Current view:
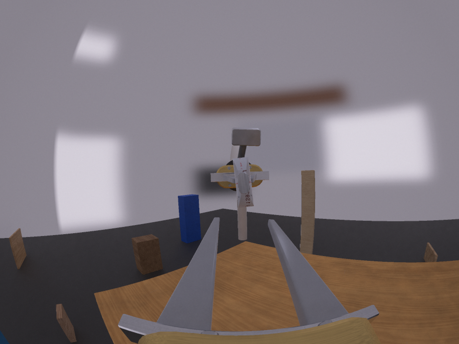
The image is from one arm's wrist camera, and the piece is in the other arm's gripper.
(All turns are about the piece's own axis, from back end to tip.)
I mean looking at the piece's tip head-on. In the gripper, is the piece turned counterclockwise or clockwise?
counterclockwise
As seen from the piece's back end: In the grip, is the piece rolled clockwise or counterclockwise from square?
clockwise
